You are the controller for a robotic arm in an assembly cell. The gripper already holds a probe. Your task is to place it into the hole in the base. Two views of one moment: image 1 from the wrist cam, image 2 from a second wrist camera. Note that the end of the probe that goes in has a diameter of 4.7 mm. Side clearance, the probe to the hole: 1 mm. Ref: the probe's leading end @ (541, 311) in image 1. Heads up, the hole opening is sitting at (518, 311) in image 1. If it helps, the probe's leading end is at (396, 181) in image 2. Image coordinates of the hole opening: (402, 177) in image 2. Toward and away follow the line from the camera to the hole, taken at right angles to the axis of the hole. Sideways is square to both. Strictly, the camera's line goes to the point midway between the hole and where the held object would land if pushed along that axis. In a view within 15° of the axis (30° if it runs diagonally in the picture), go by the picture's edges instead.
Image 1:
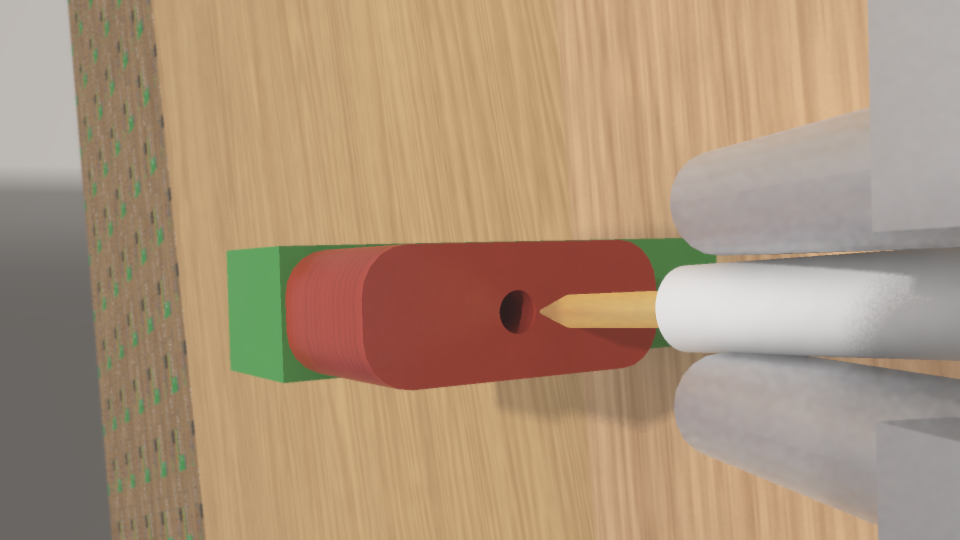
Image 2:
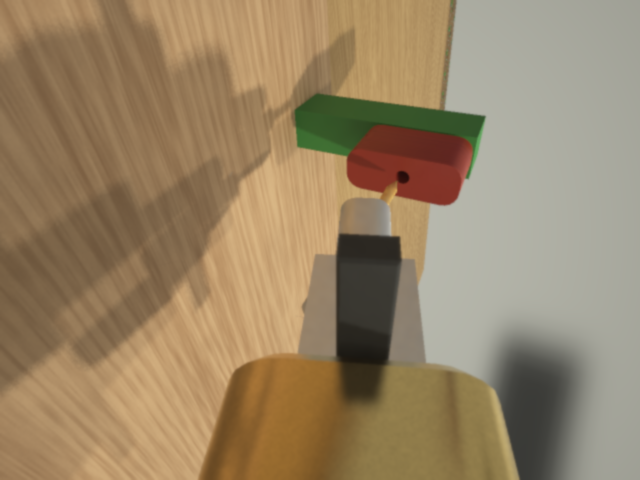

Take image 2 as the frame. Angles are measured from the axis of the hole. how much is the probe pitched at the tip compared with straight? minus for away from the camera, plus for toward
+2°
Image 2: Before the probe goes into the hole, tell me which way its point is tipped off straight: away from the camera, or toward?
Toward
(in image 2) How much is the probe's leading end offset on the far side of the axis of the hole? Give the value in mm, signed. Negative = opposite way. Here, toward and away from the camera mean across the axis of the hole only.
0.6
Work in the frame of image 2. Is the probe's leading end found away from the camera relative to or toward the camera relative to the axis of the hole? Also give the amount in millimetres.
Away, 0.6 mm
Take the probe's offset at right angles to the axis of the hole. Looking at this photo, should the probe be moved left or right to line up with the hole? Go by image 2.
It should be moved right.
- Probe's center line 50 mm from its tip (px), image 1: (813, 306)
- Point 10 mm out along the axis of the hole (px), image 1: (556, 313)
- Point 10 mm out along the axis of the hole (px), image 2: (395, 188)
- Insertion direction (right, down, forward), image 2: [0.42, -0.57, 0.71]
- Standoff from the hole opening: 4.2 mm
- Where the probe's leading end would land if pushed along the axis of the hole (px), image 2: (399, 176)
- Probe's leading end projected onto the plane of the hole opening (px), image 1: (525, 311)
